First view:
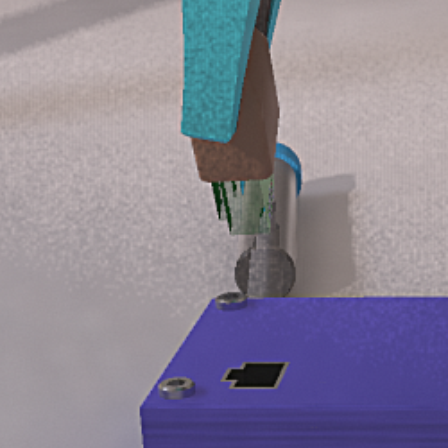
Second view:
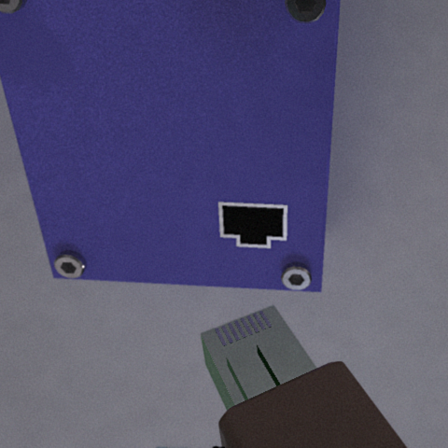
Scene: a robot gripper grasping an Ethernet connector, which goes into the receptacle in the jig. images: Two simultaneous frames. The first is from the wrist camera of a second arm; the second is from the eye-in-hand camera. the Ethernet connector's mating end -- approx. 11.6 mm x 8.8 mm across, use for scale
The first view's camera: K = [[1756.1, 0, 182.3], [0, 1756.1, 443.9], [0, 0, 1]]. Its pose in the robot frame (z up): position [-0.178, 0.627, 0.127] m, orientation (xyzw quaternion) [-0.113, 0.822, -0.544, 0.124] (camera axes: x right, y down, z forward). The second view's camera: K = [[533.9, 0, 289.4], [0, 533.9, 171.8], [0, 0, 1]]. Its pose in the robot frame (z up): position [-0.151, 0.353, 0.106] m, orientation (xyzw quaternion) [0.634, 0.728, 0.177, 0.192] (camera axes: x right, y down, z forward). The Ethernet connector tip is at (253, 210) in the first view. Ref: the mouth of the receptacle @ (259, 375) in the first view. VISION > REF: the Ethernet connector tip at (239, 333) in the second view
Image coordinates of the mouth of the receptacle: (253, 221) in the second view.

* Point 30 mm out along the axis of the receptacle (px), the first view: (248, 210)
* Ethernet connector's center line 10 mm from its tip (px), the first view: (244, 167)
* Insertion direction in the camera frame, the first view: [0.08, 0.92, 0.38]
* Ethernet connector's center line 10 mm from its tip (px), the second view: (267, 383)
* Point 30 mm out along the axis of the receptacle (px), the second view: (230, 336)
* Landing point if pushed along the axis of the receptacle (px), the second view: (260, 217)
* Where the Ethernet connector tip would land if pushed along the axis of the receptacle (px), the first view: (264, 378)
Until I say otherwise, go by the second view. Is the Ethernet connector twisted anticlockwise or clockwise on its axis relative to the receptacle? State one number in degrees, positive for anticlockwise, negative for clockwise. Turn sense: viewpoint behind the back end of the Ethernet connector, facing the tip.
3
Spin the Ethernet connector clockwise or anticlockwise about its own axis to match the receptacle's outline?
Clockwise
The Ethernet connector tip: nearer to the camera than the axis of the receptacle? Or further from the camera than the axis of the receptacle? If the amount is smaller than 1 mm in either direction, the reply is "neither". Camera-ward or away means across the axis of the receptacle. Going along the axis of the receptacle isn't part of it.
Nearer
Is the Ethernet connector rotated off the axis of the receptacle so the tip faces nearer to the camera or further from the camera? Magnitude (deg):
6° further
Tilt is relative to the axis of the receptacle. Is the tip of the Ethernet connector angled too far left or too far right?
Too far left
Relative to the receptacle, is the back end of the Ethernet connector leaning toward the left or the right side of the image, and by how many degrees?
Toward the right side, 30 degrees
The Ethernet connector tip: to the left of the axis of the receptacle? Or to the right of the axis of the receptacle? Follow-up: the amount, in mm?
1.2 mm right
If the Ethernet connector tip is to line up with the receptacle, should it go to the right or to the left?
Left
